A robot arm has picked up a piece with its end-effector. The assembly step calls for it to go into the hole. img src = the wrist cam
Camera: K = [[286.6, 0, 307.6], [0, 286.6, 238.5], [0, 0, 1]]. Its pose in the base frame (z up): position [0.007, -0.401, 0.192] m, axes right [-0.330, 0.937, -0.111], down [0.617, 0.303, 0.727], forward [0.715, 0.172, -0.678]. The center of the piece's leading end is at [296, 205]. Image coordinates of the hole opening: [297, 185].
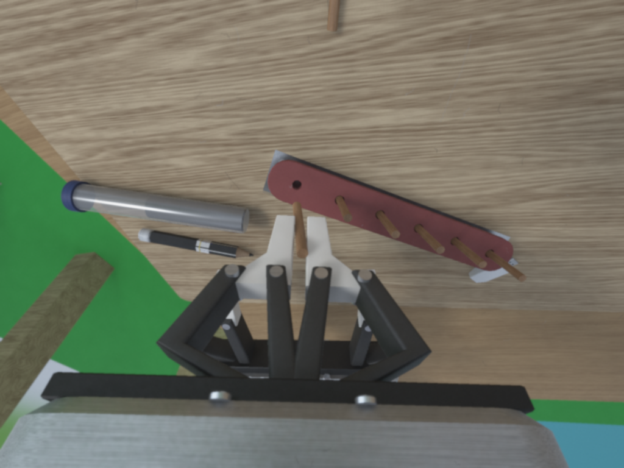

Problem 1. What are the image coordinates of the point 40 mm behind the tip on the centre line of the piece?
[302, 250]

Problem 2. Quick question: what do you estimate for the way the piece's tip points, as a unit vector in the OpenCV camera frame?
[-0.08, -0.51, 0.85]

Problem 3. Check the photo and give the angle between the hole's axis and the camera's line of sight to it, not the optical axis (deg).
14°

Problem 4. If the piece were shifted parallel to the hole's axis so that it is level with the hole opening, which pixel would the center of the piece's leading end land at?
[297, 191]

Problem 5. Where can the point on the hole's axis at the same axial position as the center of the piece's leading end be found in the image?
[296, 198]

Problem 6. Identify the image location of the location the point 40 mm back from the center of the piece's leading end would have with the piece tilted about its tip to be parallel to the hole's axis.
[296, 239]

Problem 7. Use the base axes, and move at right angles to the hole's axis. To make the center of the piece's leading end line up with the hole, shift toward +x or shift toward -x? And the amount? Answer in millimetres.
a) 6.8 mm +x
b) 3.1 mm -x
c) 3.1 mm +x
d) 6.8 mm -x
b

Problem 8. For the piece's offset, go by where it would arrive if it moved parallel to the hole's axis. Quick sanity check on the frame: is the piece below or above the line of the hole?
Below

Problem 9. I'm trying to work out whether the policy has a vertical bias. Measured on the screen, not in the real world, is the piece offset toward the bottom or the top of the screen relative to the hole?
Bottom

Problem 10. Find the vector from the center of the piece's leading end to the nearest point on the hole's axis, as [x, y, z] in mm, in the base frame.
[-3.1, -1.2, -1.4]

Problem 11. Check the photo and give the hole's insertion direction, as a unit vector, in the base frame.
[0.41, 0.00, -0.91]

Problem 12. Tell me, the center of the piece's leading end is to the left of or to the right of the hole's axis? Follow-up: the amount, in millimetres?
Left, 0.1 mm

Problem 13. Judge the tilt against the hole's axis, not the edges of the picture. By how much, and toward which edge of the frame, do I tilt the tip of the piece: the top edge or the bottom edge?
7° toward the bottom edge

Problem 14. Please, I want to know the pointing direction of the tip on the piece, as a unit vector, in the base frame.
[0.32, -0.09, -0.94]

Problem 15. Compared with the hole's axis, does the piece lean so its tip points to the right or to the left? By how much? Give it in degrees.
Left, 3°

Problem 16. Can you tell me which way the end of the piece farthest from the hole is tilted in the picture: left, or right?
Right
